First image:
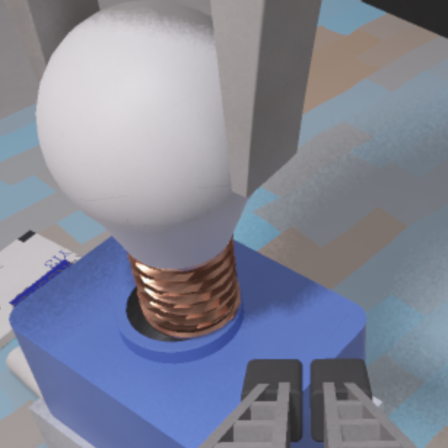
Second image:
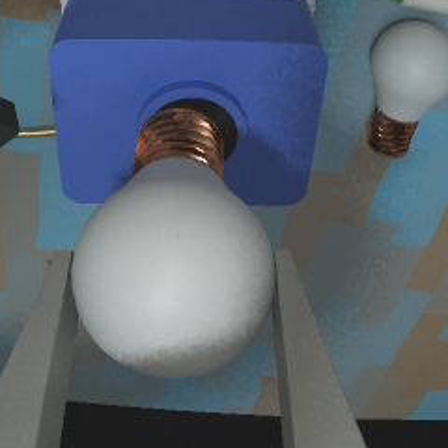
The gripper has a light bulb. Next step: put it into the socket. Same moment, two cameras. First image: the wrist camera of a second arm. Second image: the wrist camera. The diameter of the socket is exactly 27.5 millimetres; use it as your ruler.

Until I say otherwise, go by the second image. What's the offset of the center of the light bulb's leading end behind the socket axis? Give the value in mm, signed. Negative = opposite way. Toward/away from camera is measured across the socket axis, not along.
1.3

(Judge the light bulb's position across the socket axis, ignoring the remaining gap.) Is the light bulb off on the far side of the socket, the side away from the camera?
Yes

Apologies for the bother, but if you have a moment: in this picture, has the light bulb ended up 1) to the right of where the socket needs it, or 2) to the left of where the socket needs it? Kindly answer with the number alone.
2

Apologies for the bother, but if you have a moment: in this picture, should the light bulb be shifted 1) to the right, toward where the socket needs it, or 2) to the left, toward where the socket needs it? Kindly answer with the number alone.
1

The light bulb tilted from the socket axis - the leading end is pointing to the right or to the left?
right

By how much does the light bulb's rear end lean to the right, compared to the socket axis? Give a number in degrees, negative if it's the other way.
-2

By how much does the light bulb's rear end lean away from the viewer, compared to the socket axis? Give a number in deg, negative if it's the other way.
-1

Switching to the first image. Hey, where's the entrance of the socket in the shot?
(178, 302)

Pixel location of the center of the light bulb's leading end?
(191, 303)

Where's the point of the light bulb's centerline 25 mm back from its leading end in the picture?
(178, 232)

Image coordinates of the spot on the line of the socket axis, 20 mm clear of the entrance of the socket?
(166, 245)

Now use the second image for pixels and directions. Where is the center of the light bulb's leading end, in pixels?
(180, 141)

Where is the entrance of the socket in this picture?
(191, 136)

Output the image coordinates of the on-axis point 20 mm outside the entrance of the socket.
(192, 178)

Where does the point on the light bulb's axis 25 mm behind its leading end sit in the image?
(177, 194)

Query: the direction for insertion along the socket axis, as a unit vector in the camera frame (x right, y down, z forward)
[-0.05, -0.67, 0.74]

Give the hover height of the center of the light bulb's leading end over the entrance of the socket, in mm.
0.5

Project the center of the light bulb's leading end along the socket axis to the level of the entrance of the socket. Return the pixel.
(180, 140)

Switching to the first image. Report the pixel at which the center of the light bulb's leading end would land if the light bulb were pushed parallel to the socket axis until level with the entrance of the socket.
(191, 304)
